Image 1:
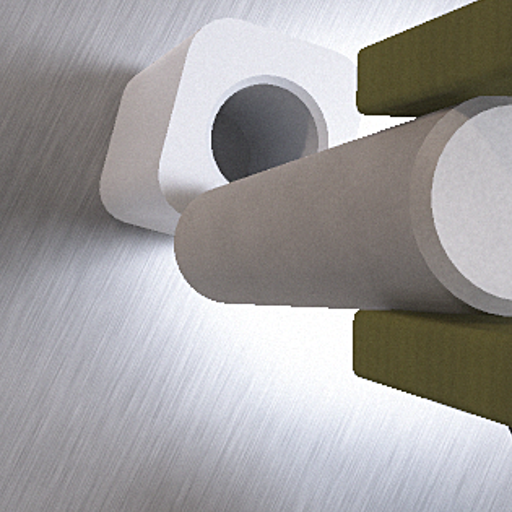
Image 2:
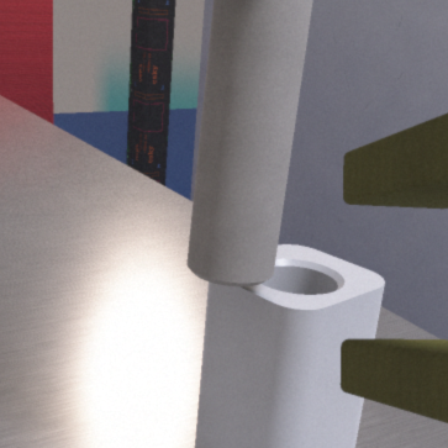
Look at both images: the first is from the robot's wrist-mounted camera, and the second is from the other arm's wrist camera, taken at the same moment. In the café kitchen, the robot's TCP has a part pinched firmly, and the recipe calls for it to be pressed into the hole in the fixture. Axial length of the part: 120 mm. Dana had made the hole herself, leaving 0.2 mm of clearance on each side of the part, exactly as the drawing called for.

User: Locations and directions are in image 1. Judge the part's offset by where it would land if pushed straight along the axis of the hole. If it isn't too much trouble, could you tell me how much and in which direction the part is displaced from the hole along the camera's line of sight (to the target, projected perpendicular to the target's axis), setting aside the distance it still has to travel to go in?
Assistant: 15.9 mm toward the camera
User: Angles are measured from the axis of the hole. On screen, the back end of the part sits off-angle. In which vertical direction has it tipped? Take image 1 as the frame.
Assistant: Up
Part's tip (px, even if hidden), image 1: [228, 245]
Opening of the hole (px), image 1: [268, 140]
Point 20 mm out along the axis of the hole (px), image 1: [298, 132]
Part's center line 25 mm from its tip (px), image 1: [263, 240]
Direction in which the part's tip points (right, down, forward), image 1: [-0.22, 0.06, 0.97]
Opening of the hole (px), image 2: [296, 275]
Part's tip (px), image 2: [229, 273]
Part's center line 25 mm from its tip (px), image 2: [238, 200]
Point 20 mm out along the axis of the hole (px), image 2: [304, 222]
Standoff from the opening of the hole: 0.0054 m
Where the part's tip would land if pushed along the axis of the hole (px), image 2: [228, 288]
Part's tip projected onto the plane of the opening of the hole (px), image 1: [221, 245]
